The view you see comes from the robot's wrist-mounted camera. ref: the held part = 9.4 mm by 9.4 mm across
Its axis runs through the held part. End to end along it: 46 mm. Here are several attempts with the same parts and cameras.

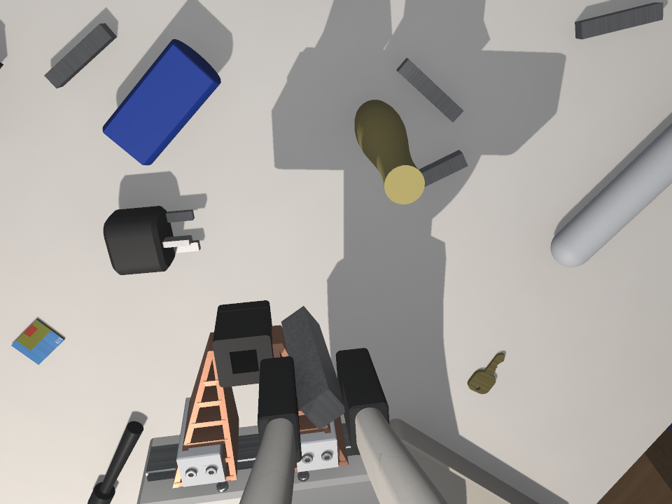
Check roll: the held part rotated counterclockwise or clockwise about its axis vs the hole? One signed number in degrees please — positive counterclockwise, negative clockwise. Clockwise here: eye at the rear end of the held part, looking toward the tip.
31
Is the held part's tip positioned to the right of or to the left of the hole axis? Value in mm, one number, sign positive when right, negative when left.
19.8
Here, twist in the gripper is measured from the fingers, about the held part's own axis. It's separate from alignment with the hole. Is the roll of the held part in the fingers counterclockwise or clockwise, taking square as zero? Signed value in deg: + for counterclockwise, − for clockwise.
31
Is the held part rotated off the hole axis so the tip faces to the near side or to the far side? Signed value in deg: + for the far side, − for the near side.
1

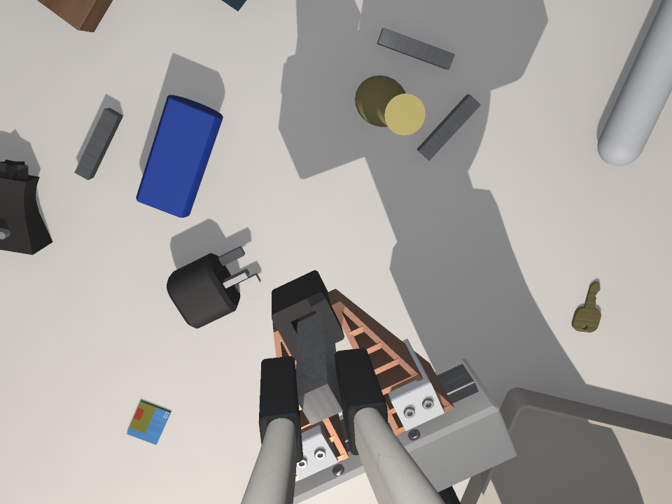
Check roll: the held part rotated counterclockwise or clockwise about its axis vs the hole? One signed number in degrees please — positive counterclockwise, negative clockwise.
1
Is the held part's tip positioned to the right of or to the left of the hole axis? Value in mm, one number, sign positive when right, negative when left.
2.5
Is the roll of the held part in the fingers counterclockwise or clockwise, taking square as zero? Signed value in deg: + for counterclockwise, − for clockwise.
22
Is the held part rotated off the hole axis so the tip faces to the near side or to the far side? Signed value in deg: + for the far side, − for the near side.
-1

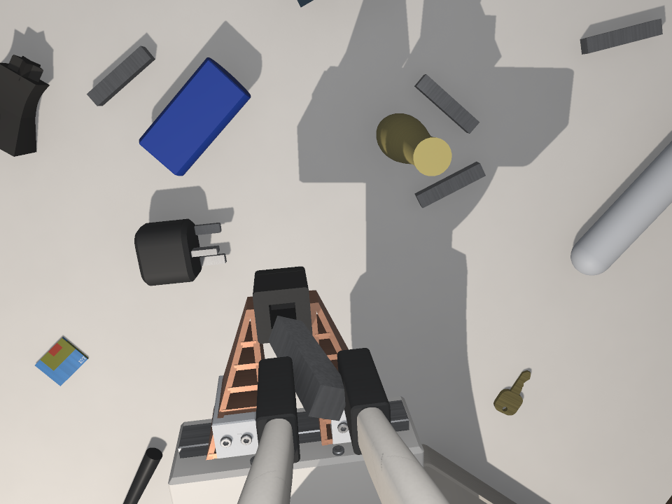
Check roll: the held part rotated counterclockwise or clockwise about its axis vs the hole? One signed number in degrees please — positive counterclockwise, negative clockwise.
-25
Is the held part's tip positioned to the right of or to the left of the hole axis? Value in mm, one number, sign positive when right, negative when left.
0.6
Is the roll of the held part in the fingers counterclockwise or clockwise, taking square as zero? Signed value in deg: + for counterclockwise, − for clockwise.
-25
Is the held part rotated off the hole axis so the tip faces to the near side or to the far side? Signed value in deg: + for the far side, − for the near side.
-2

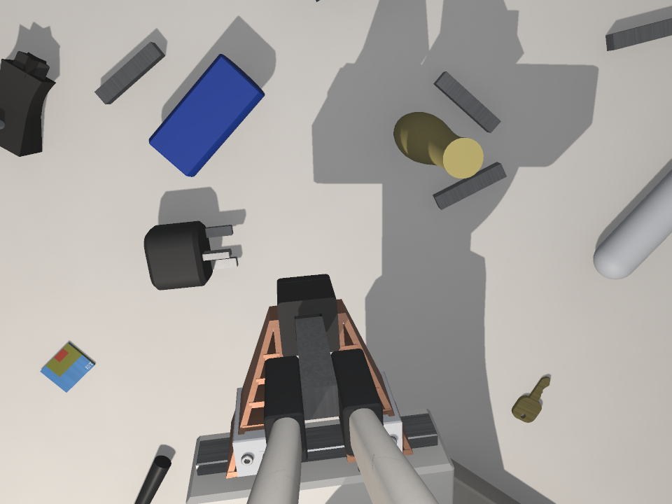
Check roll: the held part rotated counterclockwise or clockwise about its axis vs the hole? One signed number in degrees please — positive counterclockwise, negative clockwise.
0
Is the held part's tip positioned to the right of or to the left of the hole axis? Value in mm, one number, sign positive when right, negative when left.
0.0
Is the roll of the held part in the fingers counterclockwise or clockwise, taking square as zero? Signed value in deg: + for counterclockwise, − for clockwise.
0
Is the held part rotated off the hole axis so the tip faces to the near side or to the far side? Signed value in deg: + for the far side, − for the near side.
0

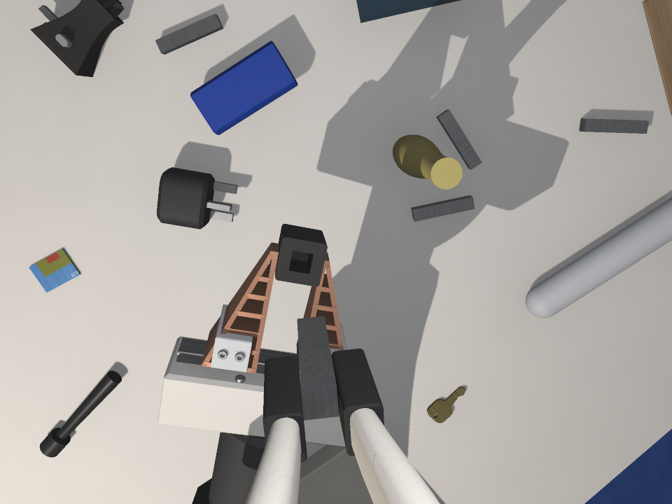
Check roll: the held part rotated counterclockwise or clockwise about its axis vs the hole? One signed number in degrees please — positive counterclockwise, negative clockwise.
16
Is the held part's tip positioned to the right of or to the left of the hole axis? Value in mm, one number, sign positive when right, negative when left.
0.1
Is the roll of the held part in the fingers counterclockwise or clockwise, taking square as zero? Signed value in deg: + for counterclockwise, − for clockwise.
0
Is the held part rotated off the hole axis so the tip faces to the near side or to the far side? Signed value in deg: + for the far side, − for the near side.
0

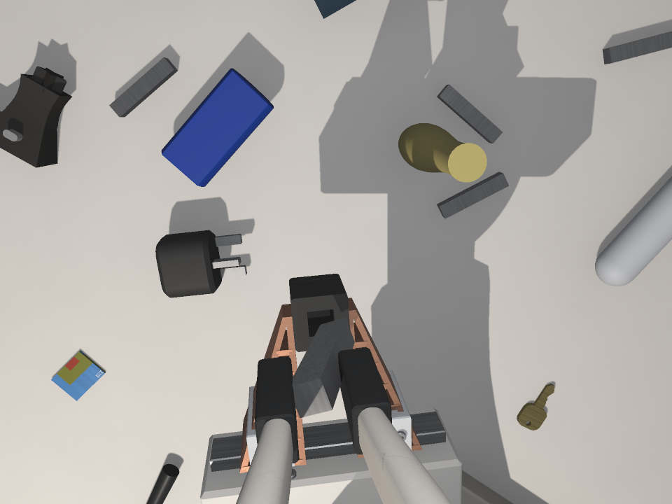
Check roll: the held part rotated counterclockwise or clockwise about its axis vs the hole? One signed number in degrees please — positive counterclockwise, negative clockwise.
16
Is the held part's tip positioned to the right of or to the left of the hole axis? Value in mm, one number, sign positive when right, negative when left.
4.7
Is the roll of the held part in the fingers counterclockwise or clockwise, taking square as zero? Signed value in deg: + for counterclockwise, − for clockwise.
16
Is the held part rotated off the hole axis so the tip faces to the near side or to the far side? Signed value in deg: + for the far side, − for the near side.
4

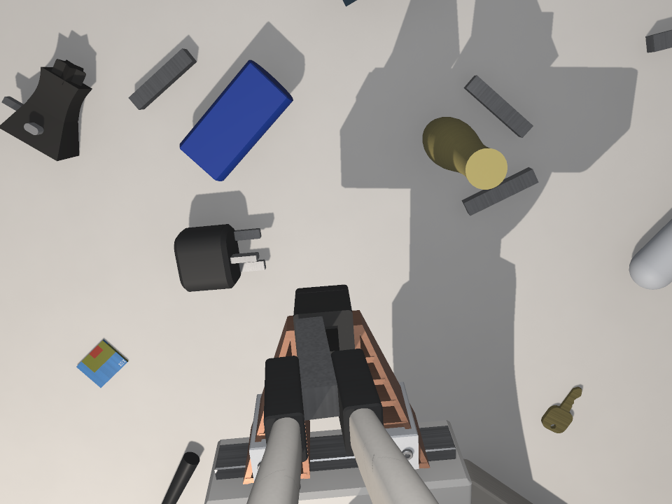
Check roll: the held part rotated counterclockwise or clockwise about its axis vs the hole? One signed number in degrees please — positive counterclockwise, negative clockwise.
0
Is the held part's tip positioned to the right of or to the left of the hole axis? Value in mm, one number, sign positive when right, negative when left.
-5.2
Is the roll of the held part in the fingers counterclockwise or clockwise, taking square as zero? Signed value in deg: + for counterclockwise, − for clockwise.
0
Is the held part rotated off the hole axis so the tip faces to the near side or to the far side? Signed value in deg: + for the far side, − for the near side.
0

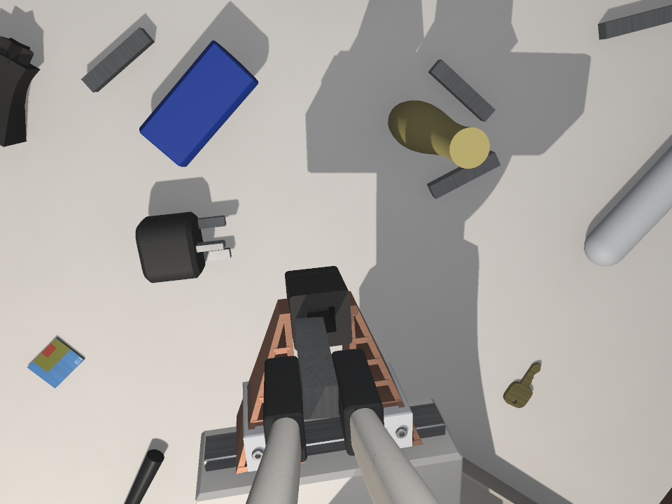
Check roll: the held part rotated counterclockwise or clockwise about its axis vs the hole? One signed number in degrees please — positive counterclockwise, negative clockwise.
-3
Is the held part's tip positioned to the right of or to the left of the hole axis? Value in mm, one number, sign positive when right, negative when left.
-4.9
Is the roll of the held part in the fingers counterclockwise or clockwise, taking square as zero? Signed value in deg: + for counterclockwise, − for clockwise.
-3
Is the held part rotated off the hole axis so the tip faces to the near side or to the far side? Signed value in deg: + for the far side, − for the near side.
2
